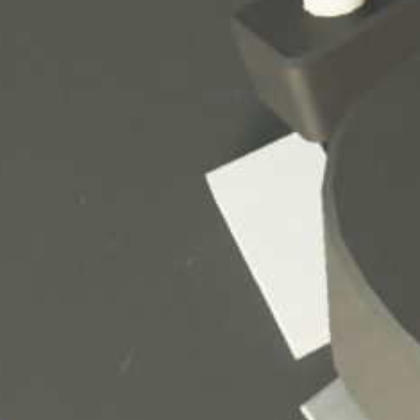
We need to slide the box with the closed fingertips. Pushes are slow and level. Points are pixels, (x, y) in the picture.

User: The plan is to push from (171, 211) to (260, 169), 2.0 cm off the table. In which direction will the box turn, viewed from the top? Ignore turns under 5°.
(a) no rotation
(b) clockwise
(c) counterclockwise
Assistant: b
